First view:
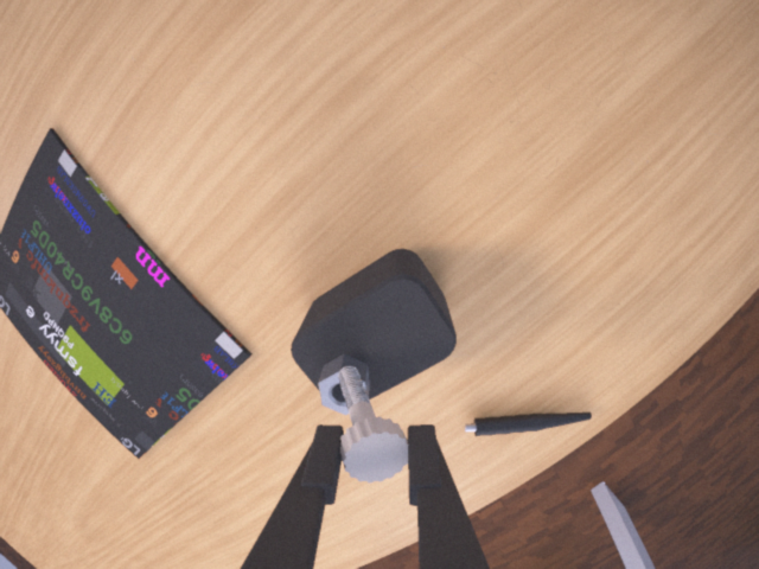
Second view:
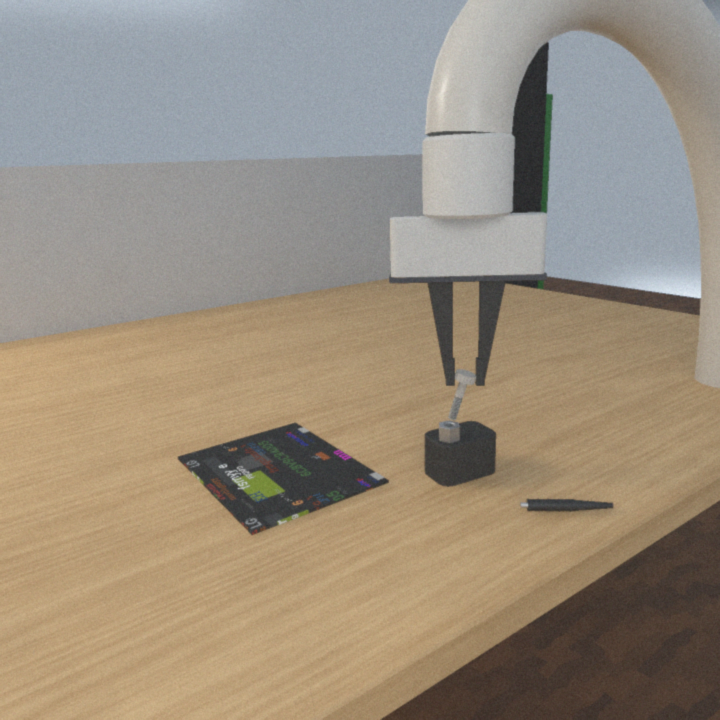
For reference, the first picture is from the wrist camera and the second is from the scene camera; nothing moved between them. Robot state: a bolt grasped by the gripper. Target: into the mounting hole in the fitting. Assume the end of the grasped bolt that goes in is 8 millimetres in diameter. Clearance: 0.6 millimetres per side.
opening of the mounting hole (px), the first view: x=342, y=394
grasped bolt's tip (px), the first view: x=348, y=374
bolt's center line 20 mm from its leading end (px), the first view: x=358, y=405
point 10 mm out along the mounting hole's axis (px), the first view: x=339, y=409
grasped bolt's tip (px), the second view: x=451, y=418
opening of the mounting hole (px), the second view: x=449, y=424
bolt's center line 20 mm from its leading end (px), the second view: x=458, y=399
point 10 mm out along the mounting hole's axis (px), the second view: x=449, y=414
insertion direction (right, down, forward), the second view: [0.04, 0.95, 0.30]
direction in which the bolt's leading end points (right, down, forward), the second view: [-0.24, 0.92, 0.32]
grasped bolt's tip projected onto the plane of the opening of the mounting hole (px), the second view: x=451, y=420
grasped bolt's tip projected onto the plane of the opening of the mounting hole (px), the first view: x=348, y=372
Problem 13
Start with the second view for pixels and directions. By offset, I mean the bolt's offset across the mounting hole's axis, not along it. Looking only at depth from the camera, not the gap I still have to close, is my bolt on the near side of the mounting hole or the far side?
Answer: It's on the far side.
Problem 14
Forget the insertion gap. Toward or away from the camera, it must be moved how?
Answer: Toward the camera
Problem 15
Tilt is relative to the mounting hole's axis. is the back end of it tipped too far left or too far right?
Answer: right
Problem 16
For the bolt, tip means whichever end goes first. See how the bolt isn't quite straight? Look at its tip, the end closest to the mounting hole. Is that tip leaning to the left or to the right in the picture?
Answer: Left
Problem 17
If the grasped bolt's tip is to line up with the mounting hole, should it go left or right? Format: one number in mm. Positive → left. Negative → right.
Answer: 3
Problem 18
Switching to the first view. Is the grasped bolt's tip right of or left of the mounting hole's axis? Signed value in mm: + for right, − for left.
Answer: 1
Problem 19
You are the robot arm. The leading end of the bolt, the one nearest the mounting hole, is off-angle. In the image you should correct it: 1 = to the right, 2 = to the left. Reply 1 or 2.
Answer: 1
